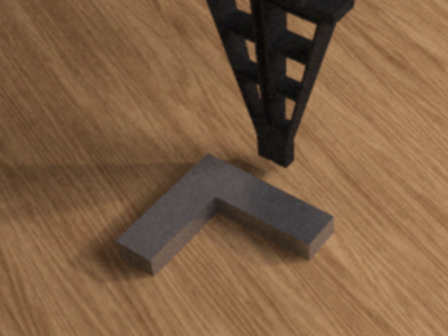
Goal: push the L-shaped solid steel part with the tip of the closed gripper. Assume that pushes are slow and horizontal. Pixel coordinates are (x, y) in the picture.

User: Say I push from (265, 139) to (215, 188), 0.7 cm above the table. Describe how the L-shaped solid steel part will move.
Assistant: It slides, and turns counterclockwise by about 5° (seen from above).
